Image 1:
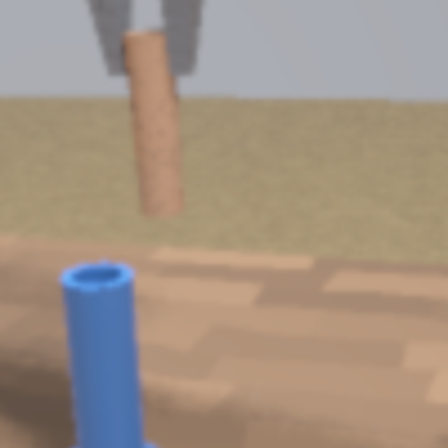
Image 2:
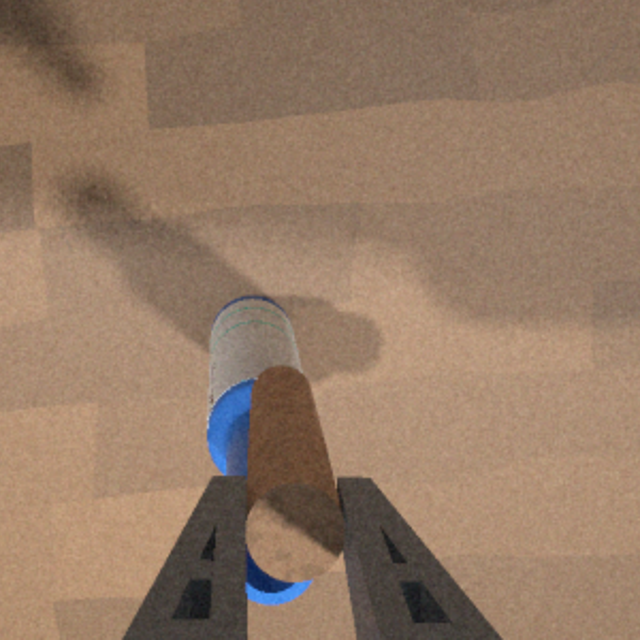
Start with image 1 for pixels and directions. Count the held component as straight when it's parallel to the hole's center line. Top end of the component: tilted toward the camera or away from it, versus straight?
Away
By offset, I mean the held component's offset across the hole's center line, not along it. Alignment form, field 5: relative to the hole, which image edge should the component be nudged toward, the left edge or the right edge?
Left edge
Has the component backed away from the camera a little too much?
Yes
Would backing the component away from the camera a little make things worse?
Yes
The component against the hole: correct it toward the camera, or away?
toward the camera
